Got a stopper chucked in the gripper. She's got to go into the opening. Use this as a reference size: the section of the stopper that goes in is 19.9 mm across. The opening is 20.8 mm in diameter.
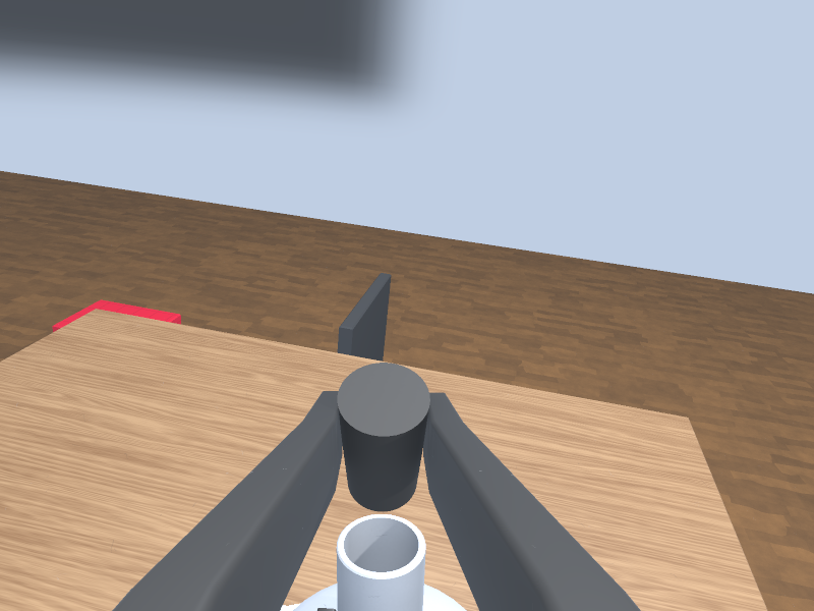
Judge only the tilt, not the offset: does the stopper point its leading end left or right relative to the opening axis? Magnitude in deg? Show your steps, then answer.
Leading end at (382, 479)
30 mm back along its center line: (383, 409)
If it were straight, that would be at (384, 379)
The difference has a component of 0.1 px right
At about 4.19 px/mm, that's 0.1 / 4.19 = 0.0 mm
Its back end leans asin(0.0 / 30) = 0° that way
=> 0°
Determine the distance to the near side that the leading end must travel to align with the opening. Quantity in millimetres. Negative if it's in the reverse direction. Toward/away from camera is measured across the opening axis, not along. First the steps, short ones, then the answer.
Leading end at (382, 479), opening at (381, 543)
Gap along the axis ≈ 21.6 mm
Pushed straight in, it lands at (381, 543)
Its miss has a component of 0.3 px to the near side
Scale that way ≈ 2.62 px/mm
Offset = 0.3 / 2.62 = 0.1 mm
=> -0.1
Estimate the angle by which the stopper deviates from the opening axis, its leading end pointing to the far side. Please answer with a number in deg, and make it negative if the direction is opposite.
21
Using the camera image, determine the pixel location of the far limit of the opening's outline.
(381, 517)
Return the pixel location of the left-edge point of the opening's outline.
(343, 543)
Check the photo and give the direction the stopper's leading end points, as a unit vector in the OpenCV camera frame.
[-0.03, 0.73, 0.69]
